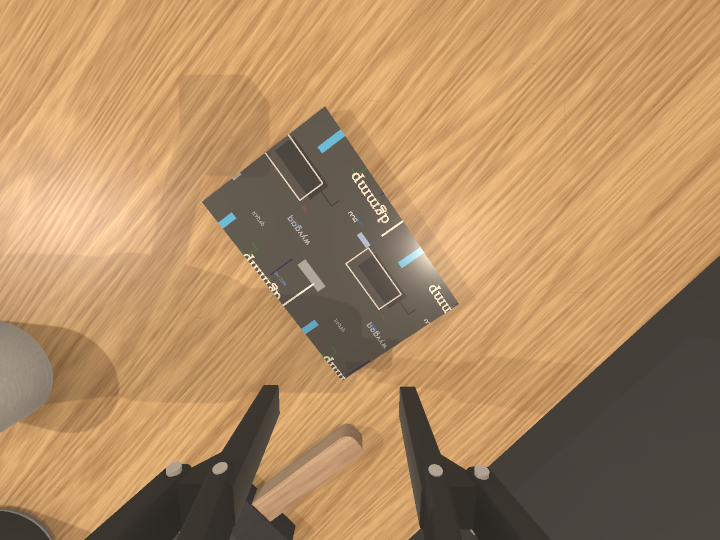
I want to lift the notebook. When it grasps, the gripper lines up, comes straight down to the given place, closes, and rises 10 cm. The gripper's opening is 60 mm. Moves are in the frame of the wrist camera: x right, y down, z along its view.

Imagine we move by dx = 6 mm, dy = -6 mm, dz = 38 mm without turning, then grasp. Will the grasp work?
No.

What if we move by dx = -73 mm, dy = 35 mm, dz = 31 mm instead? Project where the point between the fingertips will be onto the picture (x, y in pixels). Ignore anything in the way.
(220, 438)

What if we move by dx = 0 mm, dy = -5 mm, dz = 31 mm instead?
(342, 370)
